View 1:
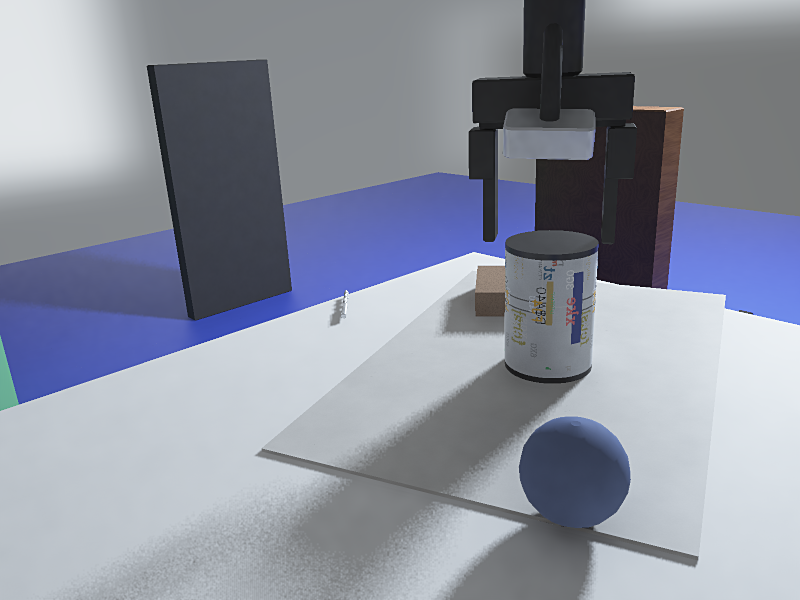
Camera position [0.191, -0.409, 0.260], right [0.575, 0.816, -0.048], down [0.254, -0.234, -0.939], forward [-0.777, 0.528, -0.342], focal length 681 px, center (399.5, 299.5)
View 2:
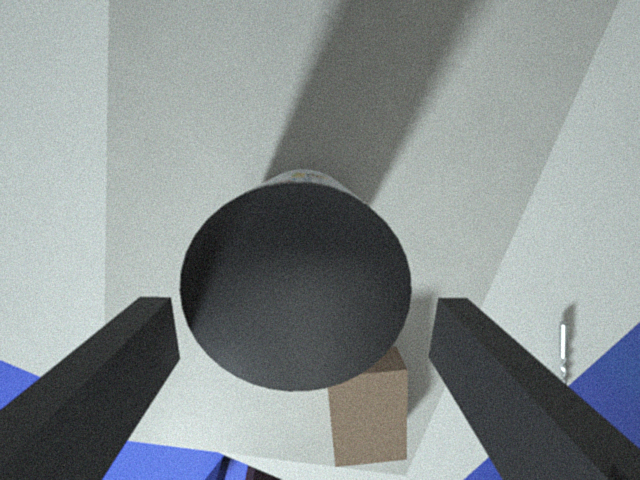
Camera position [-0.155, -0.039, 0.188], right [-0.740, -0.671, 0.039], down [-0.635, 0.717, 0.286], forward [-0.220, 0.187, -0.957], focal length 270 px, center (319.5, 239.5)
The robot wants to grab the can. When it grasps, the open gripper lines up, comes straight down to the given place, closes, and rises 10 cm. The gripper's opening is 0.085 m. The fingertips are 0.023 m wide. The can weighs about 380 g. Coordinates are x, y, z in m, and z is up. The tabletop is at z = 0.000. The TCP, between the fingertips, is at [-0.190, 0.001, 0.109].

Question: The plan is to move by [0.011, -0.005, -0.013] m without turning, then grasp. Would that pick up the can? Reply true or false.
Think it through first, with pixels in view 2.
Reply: Open fingertips: [178, 278] and [407, 279]
Their height above the table: 0.095 m
Way in: clear.
The fingers overlap it by 0.015 m from their tips.
Width at the pads: 0.073 m
Once gripped, the pads press on it head-on.
Weight: about 380 g
Center of mass: [302, 246], 0.001 m horizontally from the middle of where it's gripped
The pads can hold that.
Answer: true
